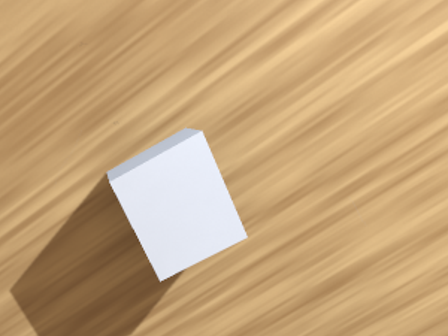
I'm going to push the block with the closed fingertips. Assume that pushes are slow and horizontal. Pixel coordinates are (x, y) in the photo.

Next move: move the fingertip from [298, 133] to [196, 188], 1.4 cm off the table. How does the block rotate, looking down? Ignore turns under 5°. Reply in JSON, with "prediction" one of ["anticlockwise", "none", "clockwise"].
{"prediction": "none"}
